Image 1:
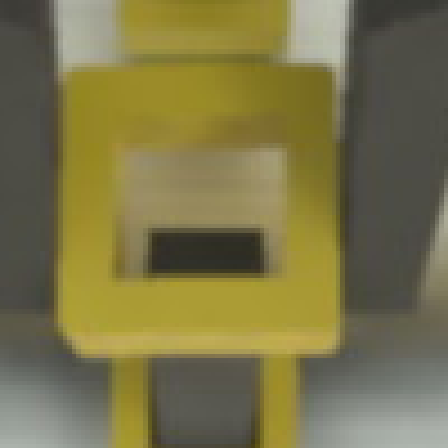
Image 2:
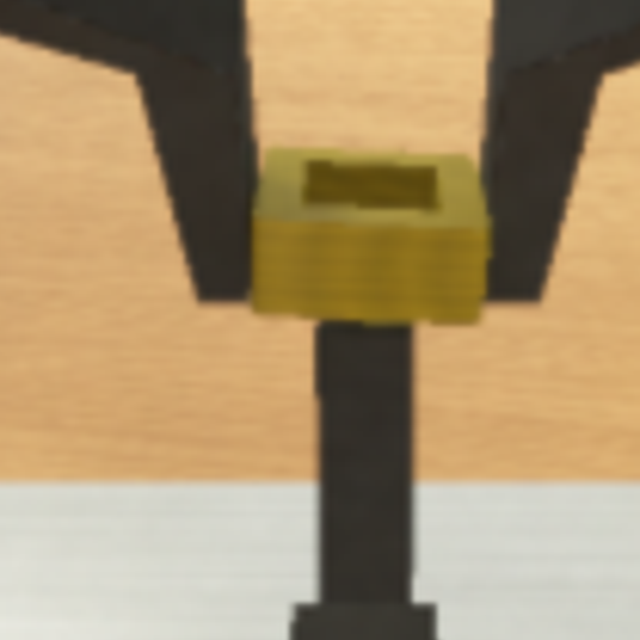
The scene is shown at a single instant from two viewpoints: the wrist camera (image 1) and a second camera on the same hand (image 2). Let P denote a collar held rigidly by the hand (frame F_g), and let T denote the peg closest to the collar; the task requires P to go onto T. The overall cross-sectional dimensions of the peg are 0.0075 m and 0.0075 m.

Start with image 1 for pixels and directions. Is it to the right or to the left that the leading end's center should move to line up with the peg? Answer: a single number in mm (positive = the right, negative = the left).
0.1
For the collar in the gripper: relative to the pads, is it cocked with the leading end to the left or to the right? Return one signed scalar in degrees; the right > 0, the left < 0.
3
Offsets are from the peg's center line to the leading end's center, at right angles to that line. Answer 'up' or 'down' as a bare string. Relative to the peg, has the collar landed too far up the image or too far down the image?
up
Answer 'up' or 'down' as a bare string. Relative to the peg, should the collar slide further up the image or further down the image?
down
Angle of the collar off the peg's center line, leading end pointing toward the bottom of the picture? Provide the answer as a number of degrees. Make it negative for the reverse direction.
1
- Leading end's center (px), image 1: (205, 226)
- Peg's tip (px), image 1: (206, 287)
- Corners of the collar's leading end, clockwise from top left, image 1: (77, 104), (333, 100), (338, 354), (72, 356)
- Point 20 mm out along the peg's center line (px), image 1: (206, 209)
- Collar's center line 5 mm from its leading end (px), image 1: (200, 205)
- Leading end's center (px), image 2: (366, 278)
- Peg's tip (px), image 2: (365, 314)
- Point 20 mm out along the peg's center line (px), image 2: (365, 59)
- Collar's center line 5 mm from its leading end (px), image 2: (369, 214)
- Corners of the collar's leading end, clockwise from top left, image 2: (264, 233), (468, 243), (482, 328), (249, 318)
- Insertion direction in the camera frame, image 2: [0.00, 0.94, 0.33]
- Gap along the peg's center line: 4.2 mm
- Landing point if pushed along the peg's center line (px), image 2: (366, 330)
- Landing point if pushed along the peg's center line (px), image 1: (204, 241)
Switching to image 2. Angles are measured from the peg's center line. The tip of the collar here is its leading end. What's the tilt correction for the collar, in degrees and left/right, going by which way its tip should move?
3° right
